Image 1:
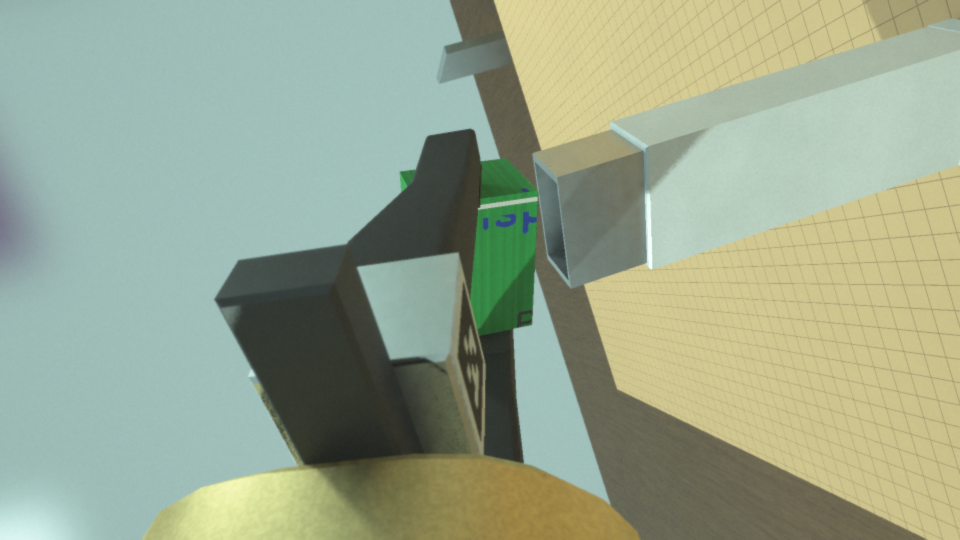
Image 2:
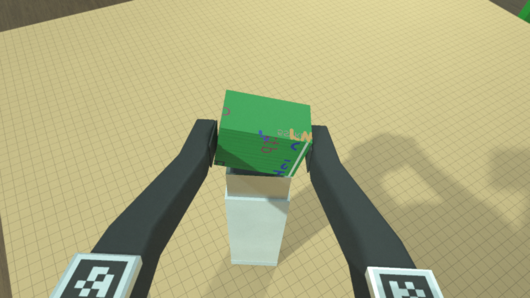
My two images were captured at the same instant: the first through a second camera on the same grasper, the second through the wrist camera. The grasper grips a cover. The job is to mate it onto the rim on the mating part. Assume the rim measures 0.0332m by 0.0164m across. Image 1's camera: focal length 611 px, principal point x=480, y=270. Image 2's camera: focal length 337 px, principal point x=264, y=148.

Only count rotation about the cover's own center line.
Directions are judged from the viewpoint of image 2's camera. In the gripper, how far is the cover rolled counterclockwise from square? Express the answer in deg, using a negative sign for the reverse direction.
-0.1
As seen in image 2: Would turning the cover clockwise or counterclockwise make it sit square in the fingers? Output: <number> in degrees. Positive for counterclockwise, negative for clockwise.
0.1
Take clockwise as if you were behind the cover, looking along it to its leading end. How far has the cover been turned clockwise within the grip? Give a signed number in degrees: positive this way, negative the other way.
0.1
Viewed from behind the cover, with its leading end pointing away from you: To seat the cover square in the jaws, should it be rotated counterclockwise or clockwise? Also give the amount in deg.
0.1° counterclockwise
